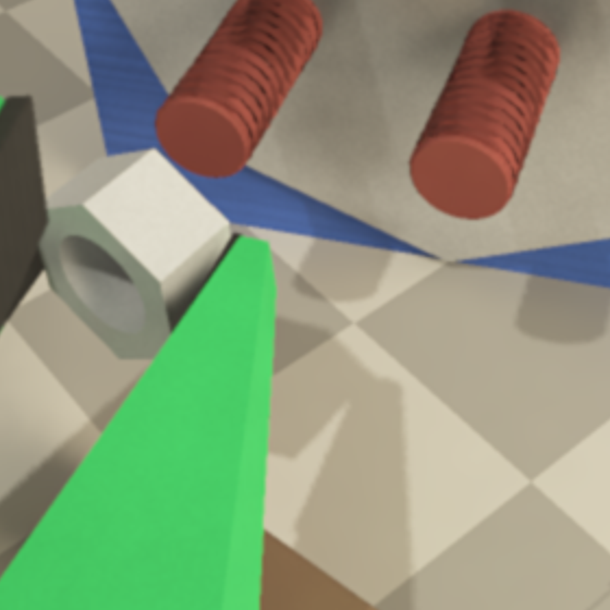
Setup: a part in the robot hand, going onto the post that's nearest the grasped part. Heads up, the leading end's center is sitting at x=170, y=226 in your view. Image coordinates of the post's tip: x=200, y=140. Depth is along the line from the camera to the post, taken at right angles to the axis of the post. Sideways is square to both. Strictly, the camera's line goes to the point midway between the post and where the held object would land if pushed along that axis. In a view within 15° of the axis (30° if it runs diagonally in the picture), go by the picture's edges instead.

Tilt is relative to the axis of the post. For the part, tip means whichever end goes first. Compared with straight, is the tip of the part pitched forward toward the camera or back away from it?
The tip is pitched forward toward the camera.

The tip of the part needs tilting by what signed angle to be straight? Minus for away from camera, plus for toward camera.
-10.6°

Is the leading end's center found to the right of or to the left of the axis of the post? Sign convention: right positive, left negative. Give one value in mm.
3.2

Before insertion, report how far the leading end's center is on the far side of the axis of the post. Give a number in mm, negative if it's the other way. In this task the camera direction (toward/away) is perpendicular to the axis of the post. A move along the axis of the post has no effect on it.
3.8

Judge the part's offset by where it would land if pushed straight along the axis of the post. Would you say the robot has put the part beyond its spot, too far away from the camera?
Yes

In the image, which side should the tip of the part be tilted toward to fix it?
Left

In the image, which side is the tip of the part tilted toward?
Right

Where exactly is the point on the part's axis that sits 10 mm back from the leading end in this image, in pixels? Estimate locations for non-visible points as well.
x=120, y=268

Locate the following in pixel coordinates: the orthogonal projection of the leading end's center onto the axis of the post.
x=161, y=200

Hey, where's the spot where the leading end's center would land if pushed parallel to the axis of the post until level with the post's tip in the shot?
x=208, y=166

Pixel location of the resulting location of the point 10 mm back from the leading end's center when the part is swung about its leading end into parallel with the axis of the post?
x=139, y=275
